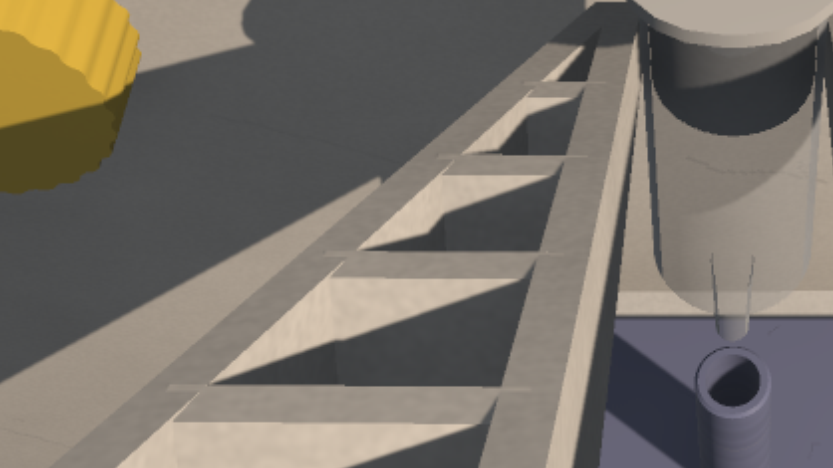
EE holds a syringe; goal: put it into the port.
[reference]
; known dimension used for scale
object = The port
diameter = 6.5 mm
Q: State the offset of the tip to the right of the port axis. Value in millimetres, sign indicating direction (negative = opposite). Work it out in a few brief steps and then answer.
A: Tip at [732, 326], port at [732, 380]
Gap along the axis ≈ 11.4 mm
Pushed straight in, it lands at [733, 370]
Its miss has a component of 1.0 px right
Scale that way ≈ 8.55 px/mm
Offset = 1.0 / 8.55 = 0.1 mm
=> 0.1
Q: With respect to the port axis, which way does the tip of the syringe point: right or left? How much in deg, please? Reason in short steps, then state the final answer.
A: Tip at [732, 326]
50 mm back along its center line: [733, 50]
If it were straight, that would be at [724, 67]
The difference has a component of 9.4 px right
At about 11.26 px/mm, that's 9.4 / 11.26 = 0.8 mm
Its back end leans asin(0.8 / 50) = 1° that way, so its tip points left
=> 1° left
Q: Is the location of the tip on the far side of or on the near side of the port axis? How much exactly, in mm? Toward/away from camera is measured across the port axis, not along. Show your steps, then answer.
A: Tip at [732, 326], port at [732, 380]
Gap along the axis ≈ 11.4 mm
Pushed straight in, it lands at [733, 370]
Its miss has a component of 9.4 px to the far side
Scale that way ≈ 8.05 px/mm
Offset = 9.4 / 8.05 = 1.2 mm
=> 1.2 mm to the far side
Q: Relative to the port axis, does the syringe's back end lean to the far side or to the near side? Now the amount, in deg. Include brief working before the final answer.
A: If it were straight, the syringe would be seen about 26° from end-on
It's seen about 29° from end-on
Its back end leans 29 - 26 = 3° to the far side, so its tip points to the near side
=> 3° to the far side
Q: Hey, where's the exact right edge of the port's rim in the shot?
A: [760, 379]
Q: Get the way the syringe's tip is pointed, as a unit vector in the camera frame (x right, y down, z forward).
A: [0.01, 0.68, 0.74]
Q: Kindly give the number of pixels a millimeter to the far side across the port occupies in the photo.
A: 8.1
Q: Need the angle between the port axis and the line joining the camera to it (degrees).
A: 25
